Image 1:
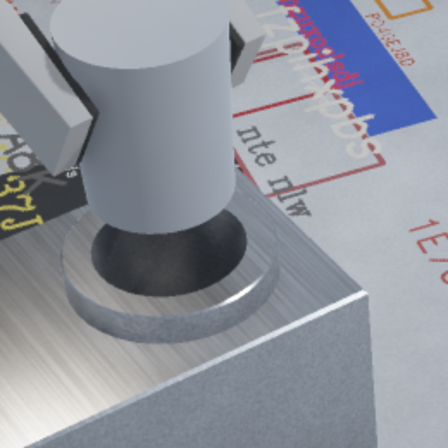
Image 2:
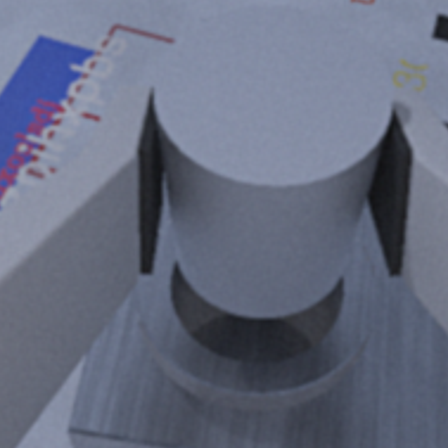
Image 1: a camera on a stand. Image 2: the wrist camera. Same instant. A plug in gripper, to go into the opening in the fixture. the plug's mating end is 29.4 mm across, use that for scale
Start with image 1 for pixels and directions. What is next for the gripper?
It's lined up and straight, so slide it straight in.
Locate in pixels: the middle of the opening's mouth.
(169, 246)
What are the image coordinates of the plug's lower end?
(161, 187)
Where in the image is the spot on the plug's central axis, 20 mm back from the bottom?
(149, 100)
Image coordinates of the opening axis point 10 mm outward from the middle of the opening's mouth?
(163, 205)
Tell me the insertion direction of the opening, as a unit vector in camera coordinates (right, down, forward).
[0.00, 0.75, 0.66]
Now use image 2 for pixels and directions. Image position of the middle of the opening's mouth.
(257, 286)
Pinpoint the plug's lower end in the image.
(262, 242)
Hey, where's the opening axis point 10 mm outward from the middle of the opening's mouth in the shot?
(260, 256)
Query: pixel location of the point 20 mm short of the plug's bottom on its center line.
(267, 168)
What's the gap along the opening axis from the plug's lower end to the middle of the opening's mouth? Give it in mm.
14.3 mm
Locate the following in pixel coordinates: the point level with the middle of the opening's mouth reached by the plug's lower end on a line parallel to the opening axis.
(257, 285)
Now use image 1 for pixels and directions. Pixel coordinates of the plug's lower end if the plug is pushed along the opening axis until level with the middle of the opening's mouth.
(169, 246)
